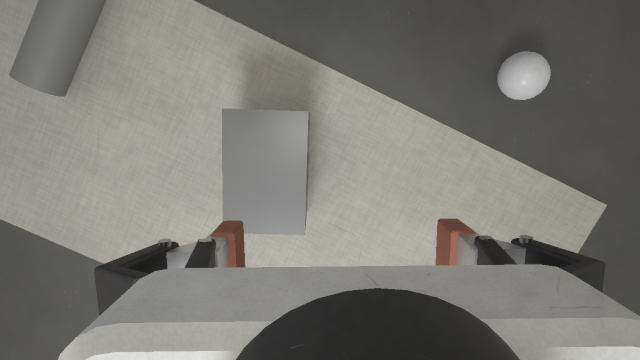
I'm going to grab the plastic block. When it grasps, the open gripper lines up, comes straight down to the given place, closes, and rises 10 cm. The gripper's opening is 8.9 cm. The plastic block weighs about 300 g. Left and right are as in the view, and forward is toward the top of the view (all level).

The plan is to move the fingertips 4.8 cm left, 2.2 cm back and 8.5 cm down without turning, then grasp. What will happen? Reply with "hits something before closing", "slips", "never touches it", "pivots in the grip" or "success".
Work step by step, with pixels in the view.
Open fingertips: (199, 236) and (327, 235)
Their height above the table: 7.3 cm
Way in: clear.
Between the pads: nothing. They close 0.7 cm short of it.
Answer: never touches it

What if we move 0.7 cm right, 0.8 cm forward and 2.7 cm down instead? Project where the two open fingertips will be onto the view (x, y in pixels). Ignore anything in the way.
(266, 216) and (433, 215)

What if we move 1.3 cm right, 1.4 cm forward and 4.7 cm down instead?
(282, 197) and (435, 196)

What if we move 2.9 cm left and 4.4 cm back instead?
(188, 334) and (372, 332)

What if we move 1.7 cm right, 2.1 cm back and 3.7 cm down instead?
(287, 260) and (444, 258)
